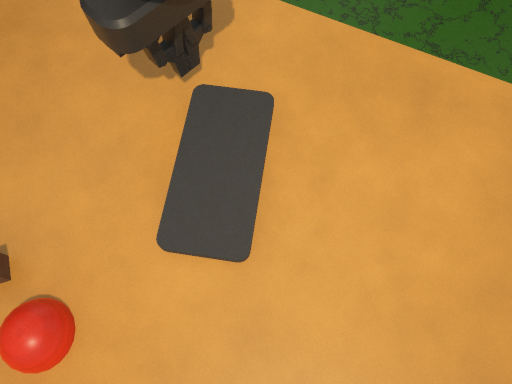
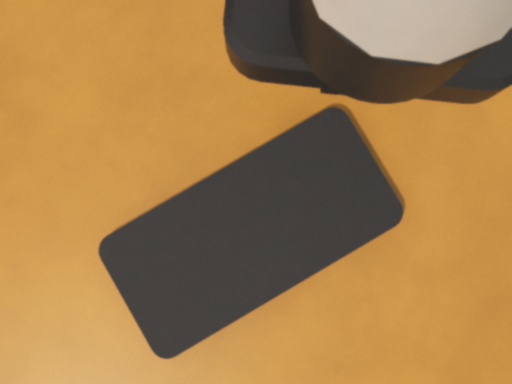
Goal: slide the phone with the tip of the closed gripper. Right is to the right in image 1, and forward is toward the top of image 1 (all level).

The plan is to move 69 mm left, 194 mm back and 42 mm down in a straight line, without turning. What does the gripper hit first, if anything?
The table
